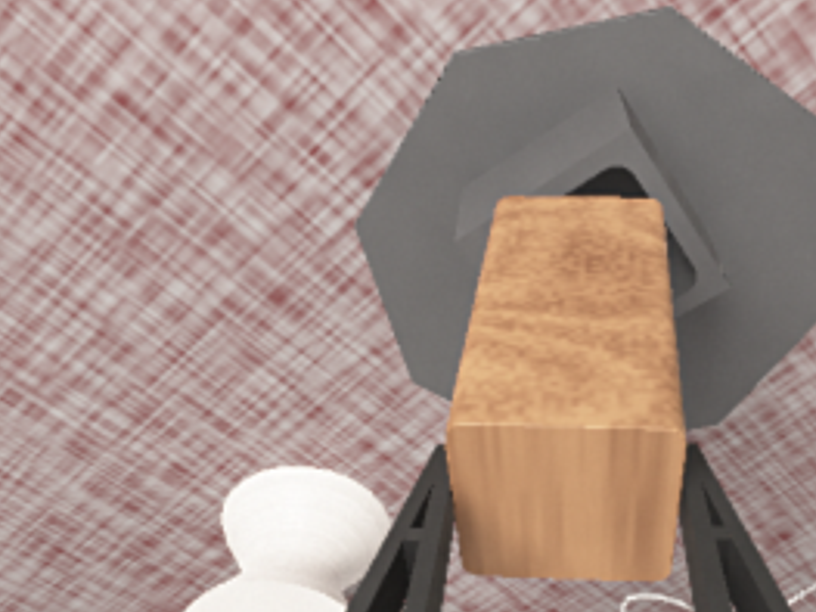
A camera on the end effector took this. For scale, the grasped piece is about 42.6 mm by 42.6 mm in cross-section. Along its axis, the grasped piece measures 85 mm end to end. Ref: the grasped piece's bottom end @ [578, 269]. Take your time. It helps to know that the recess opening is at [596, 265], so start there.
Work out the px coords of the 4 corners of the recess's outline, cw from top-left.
[483, 246], [623, 157], [704, 282], [572, 357]
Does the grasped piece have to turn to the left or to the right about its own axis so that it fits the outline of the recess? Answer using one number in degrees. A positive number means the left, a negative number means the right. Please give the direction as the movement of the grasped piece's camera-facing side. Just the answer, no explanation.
33
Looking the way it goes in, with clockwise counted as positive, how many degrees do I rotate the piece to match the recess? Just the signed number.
-33
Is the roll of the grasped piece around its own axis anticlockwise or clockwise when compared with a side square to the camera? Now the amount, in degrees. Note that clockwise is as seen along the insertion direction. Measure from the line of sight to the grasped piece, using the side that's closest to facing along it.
2 degrees anticlockwise
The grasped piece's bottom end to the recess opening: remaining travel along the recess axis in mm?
21.5 mm
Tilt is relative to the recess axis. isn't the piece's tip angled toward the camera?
yes
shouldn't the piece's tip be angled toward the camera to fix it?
no
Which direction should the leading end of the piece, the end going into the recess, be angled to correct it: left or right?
left
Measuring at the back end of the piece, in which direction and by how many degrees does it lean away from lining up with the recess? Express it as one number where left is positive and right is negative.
+6°
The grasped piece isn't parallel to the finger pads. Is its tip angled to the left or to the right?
Right
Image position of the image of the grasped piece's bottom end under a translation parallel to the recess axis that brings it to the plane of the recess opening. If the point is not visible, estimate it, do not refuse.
[574, 233]
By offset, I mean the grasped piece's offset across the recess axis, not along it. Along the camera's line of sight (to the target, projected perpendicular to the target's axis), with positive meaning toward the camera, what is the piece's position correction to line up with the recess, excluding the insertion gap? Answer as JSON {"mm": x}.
{"mm": -11.1}
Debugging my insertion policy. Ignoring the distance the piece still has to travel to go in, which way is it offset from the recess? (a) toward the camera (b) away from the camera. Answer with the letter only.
a
